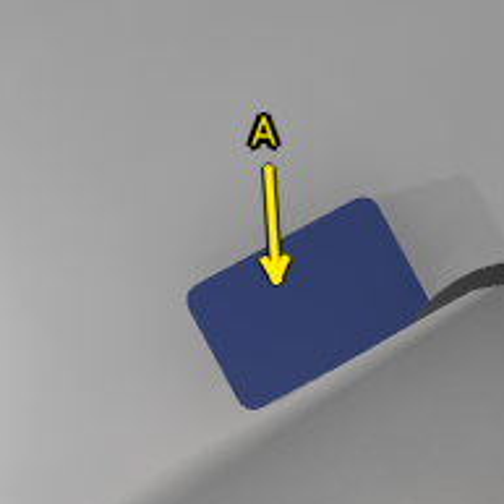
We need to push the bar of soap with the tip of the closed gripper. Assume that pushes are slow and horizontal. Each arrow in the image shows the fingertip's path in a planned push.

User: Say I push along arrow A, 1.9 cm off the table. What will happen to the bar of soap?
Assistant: It slides, and turns counterclockwise by about 15° (seen from above).
